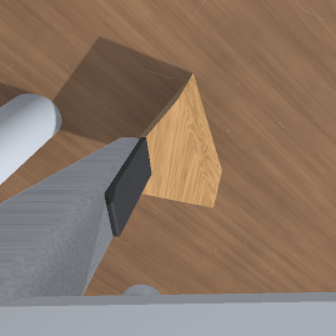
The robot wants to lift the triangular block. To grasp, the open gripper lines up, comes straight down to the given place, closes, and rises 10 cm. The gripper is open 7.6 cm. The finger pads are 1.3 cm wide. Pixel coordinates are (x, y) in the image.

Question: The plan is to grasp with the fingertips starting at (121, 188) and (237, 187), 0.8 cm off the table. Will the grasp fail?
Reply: Yes
